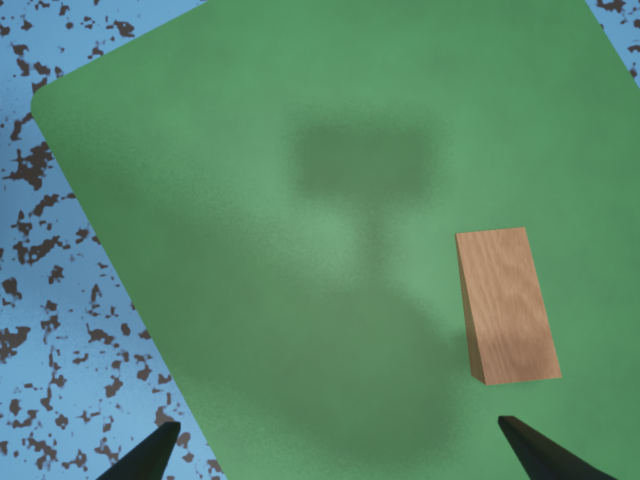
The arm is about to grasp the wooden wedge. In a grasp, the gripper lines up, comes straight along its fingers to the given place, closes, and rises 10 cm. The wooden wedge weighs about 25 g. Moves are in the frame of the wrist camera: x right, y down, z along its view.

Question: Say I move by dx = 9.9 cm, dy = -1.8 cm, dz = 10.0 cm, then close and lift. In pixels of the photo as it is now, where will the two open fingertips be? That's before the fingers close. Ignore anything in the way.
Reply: (410, 320) and (599, 318)

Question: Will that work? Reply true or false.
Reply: true
